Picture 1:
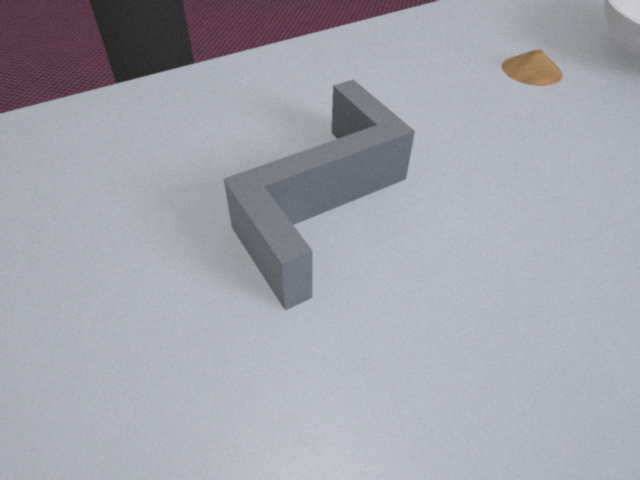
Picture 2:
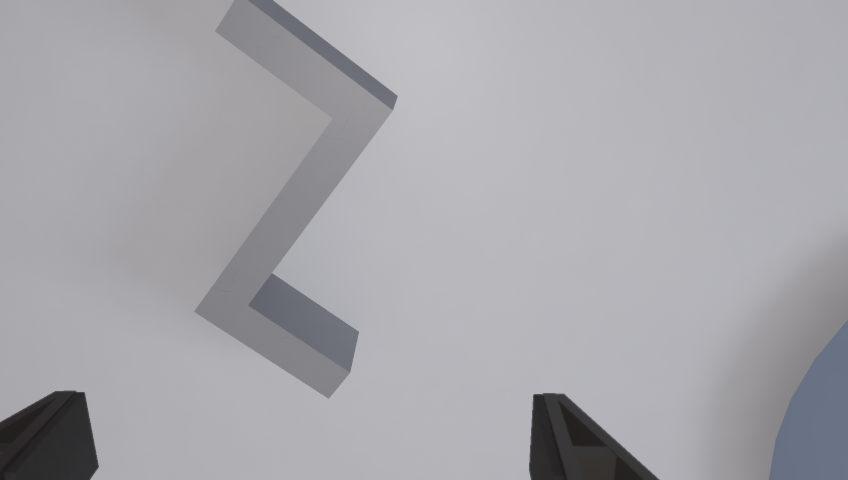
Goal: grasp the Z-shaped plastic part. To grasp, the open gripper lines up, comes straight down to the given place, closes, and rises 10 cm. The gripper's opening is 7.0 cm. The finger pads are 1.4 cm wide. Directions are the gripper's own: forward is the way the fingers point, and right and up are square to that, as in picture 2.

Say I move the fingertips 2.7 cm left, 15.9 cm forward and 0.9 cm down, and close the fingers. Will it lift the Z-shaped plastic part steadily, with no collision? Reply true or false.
true

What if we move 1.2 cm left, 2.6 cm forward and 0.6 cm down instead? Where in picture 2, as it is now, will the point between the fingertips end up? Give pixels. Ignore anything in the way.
(270, 377)

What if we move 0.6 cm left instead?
(273, 429)
